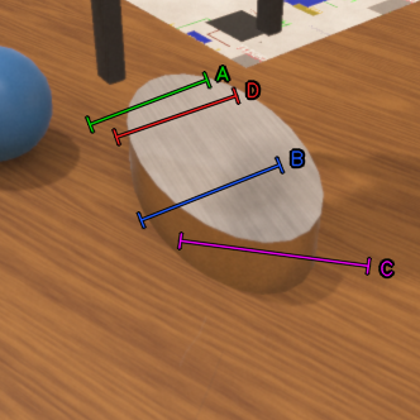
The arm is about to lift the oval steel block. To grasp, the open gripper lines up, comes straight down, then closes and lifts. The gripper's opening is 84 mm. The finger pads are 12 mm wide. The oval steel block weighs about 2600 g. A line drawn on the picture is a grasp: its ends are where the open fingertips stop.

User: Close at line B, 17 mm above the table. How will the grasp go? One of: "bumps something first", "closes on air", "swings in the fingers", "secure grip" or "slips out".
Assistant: bumps something first
